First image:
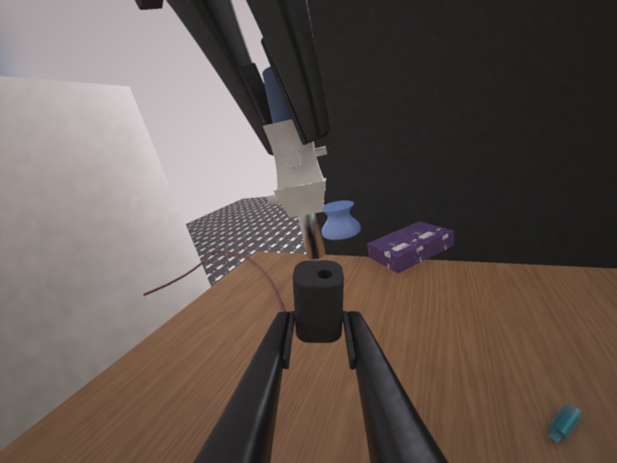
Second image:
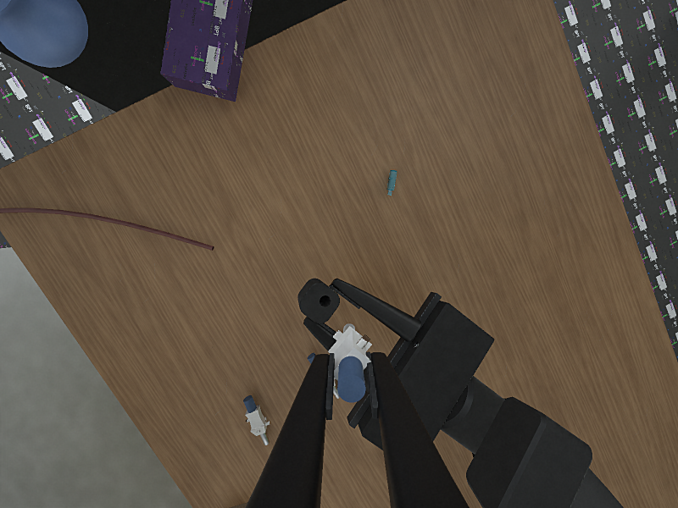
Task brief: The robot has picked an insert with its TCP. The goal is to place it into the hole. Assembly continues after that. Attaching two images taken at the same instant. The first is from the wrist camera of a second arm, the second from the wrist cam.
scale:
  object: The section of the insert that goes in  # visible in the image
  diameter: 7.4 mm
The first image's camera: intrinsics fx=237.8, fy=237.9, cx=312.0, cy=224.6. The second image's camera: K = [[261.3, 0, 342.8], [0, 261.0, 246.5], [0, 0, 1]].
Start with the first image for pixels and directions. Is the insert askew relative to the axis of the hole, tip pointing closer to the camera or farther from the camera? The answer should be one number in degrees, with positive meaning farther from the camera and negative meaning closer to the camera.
-8

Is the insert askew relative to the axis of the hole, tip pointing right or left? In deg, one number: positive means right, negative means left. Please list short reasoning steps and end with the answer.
Tip at [316, 255]
50 mm back along its center line: [288, 117]
If it were straight, that would be at [314, 111]
The difference has a component of 28.0 px left
At about 3.11 px/mm, that's 28.0 / 3.11 = 9.0 mm
Its back end leans asin(9.0 / 50) = 10° that way, so its tip points right
Final answer: +10

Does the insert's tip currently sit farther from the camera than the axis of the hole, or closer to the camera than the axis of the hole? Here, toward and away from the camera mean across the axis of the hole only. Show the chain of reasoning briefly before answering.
The first image: tip at [316, 255], hole at [324, 274]
The second image: tip at [349, 329], hole at [325, 301]
Let g be the gap along the axis, d the offset away from the first image's camera, and s the offset to the right in the first image
s ≈ -3.6 mm
In the first image it looks 6.9 mm out along the axis: 0.84 g + 0.55 d + 0.01 s = 6.9
In the second image it looks 22.9 mm out along the axis: 0.22 g - 0.94 d - 0.24 s = 22.9
Solving: g = 20.5 mm, d = -18.7 mm
Final answer: closer

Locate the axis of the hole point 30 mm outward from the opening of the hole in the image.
[324, 216]

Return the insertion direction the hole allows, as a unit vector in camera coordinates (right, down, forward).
[0.02, 0.93, 0.37]

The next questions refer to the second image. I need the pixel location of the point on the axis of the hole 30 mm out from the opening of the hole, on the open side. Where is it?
[332, 310]

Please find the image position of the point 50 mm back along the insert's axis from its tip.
[350, 369]

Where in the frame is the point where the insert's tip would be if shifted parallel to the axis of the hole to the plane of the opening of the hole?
[342, 321]

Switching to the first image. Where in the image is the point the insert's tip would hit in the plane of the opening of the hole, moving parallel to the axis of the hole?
[316, 299]
